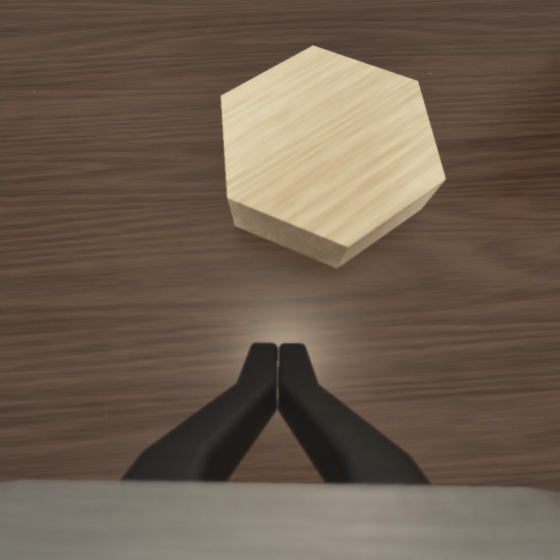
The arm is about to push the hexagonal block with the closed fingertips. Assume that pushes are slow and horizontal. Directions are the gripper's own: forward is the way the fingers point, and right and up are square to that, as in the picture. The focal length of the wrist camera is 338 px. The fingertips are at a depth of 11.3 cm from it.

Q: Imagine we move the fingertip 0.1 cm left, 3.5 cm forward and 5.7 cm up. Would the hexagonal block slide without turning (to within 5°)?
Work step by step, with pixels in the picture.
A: The push goes from [278, 358] to [279, 183].
In the picture, it goes mostly up.
The center of mass is at [324, 154]. Projected to the push's height, it's at [322, 163].
The push's line passes left of the center of mass.
Pushing up, left of the center of mass, turns it clockwise.
Answer: No
